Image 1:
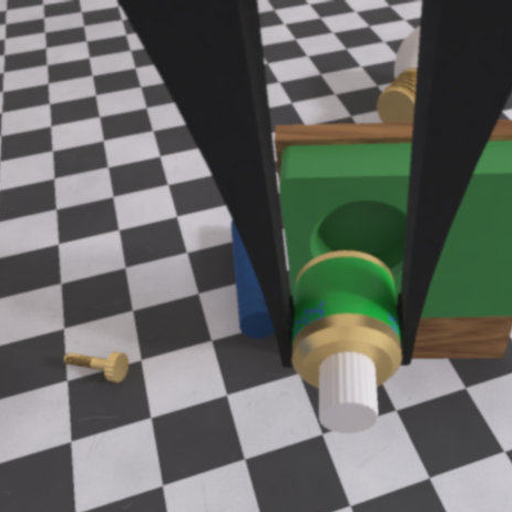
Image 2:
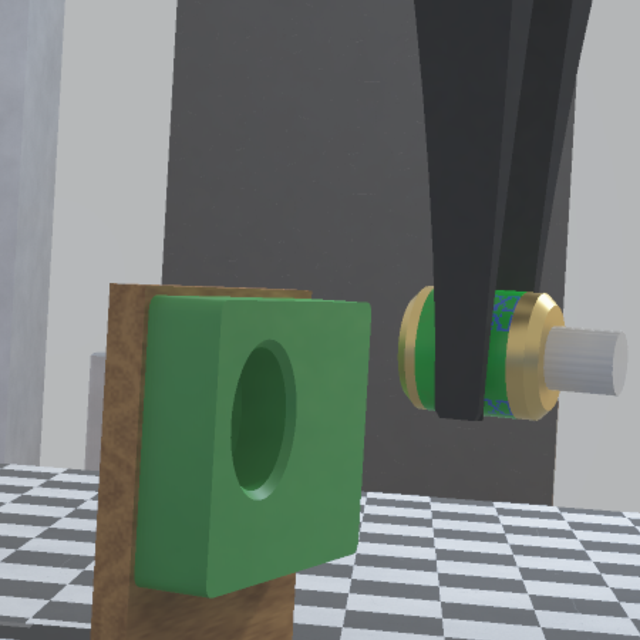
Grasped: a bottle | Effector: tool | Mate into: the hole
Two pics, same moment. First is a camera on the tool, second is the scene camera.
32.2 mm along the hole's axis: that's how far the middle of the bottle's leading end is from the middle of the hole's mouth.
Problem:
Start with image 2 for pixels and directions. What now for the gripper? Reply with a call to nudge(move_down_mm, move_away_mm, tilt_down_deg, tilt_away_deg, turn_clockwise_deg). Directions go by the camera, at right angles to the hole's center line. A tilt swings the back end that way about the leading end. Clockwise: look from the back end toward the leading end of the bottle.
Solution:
nudge(16.6, 7.1, 0, 0, 0)
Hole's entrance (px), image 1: (364, 244)
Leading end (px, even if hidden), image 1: (344, 281)
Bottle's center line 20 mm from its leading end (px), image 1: (346, 347)
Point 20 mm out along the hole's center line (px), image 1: (367, 293)
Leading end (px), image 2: (415, 346)
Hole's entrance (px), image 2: (264, 419)
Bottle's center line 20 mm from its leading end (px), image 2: (521, 355)
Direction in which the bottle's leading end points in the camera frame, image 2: [-0.86, -0.06, 0.50]
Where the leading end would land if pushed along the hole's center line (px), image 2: (257, 334)
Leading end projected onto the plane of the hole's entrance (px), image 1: (343, 198)

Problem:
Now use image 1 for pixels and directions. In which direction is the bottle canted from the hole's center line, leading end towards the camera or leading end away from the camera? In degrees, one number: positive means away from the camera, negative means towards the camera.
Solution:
0
